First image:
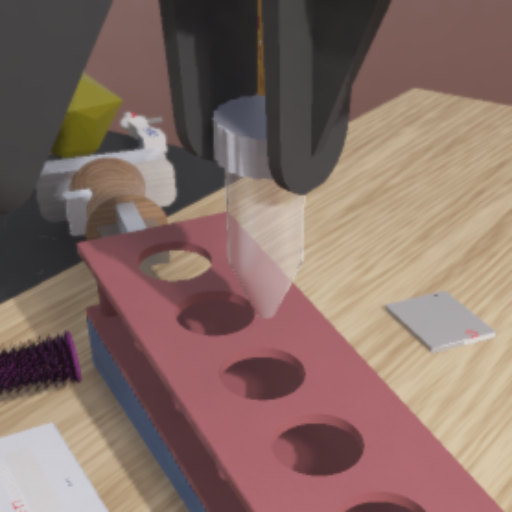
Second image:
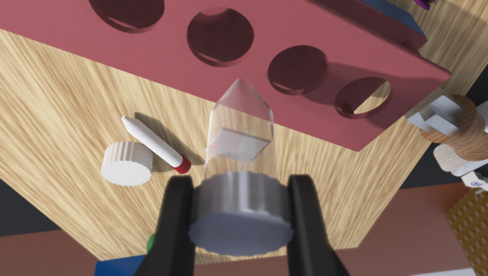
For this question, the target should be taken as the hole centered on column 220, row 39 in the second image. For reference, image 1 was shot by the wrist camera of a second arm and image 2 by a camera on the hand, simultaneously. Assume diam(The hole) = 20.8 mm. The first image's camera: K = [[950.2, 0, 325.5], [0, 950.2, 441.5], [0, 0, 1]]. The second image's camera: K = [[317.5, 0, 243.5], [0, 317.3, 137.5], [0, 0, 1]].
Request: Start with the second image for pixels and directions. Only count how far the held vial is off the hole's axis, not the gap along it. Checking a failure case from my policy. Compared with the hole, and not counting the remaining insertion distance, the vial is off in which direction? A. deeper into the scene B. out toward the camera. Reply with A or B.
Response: A
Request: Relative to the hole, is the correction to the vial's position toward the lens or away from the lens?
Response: Toward the lens
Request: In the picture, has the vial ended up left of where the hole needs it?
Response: No
